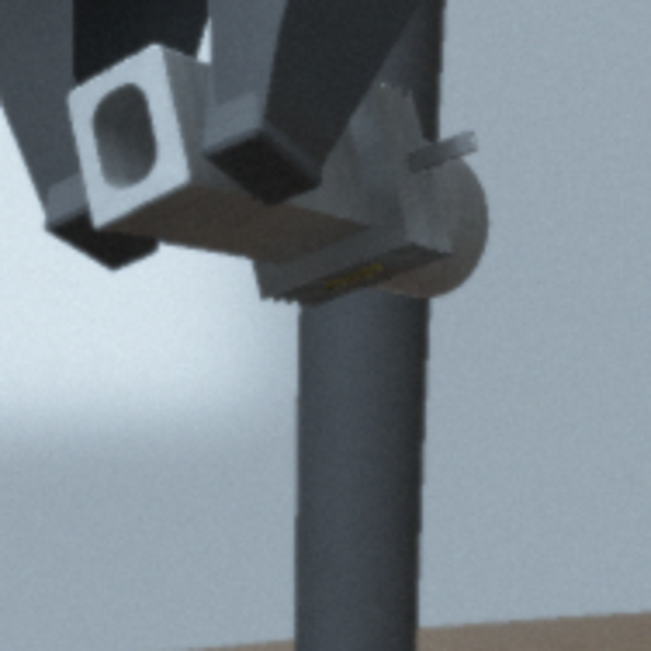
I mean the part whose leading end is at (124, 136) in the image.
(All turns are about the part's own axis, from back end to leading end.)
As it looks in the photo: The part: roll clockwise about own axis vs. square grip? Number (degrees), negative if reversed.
-2
